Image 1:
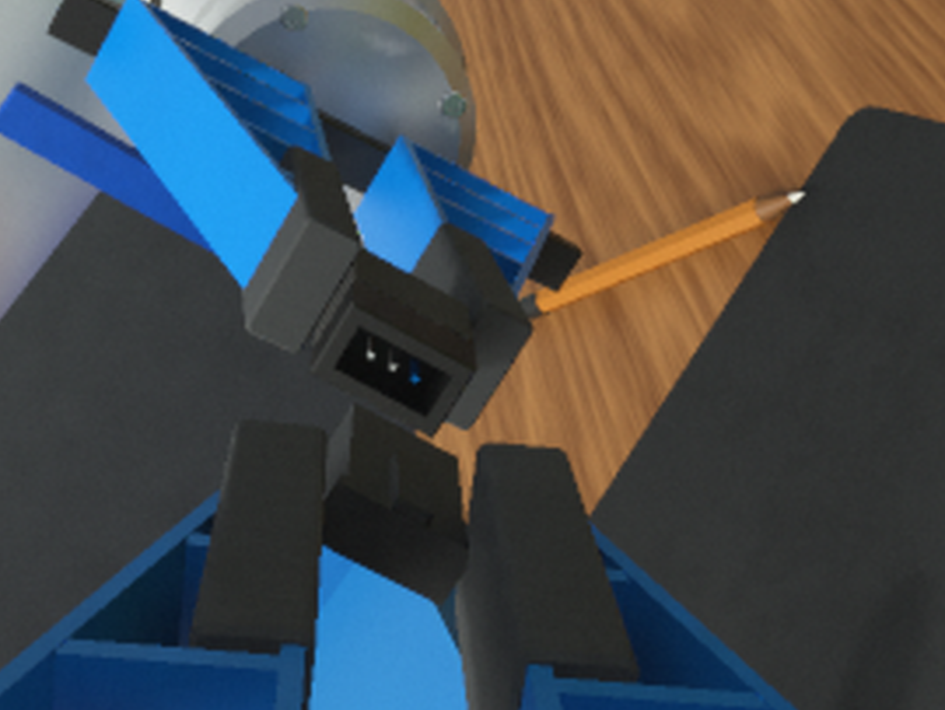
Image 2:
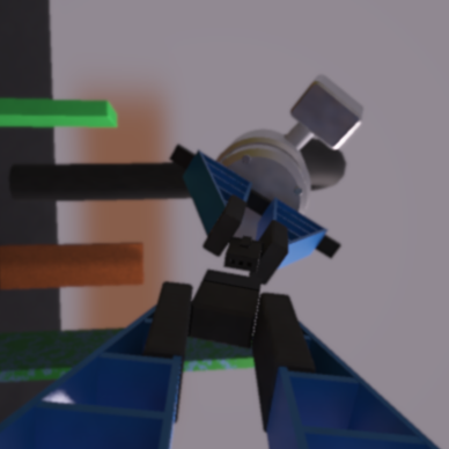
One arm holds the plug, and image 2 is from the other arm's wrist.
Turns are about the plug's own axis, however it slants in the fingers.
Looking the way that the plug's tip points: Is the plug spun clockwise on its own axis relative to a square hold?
Yes
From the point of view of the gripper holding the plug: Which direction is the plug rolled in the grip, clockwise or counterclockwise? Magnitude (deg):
Clockwise, 23.6°
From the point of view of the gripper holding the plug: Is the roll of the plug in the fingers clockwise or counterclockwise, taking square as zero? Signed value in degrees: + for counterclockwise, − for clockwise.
-23.6
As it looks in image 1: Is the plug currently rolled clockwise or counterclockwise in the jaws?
Clockwise
